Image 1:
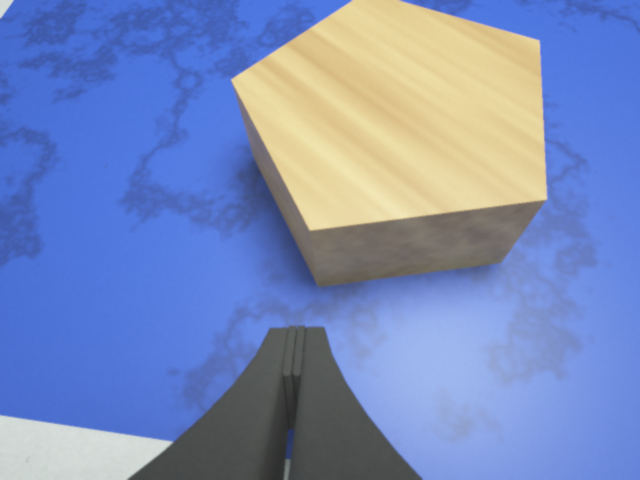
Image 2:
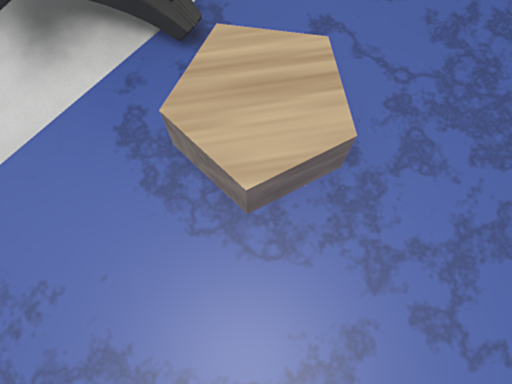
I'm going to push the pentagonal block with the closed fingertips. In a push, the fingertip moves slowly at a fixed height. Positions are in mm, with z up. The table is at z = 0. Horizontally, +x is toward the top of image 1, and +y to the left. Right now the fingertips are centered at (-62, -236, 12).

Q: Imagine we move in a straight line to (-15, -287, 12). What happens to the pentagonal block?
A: It slides, and turns counterclockwise by about 25° (seen from above).
